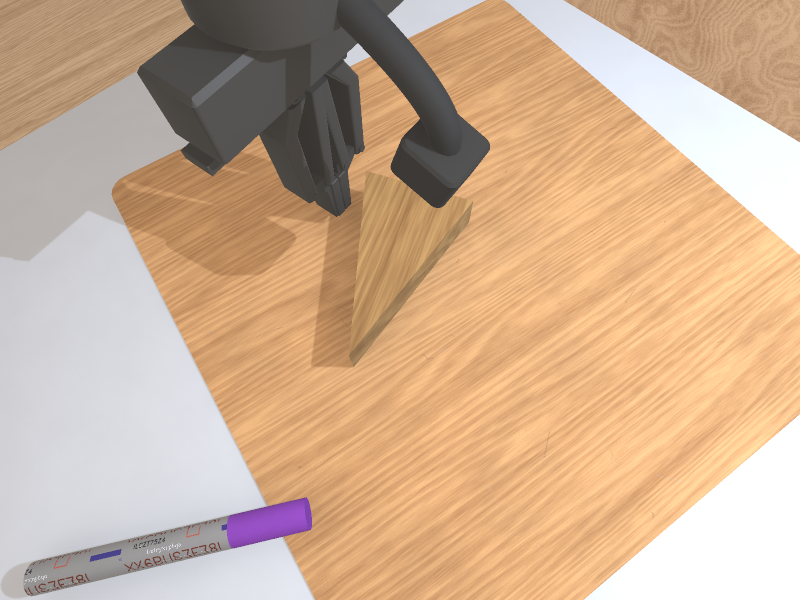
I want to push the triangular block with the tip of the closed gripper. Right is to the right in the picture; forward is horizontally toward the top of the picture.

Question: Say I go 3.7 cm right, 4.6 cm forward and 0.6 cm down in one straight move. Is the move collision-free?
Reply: No
